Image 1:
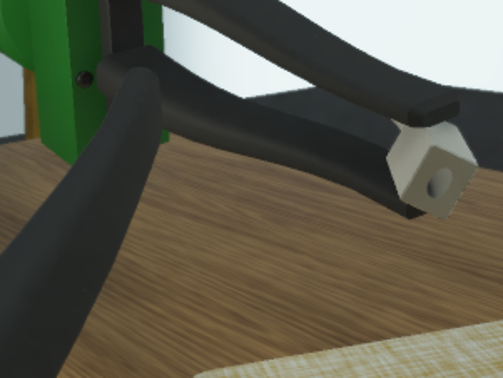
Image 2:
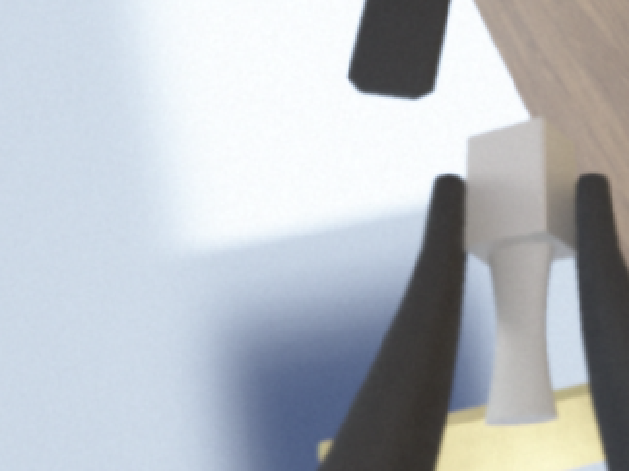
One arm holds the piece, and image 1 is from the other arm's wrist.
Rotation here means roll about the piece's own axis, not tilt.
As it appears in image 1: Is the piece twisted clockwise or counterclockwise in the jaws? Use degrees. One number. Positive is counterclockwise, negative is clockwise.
-29
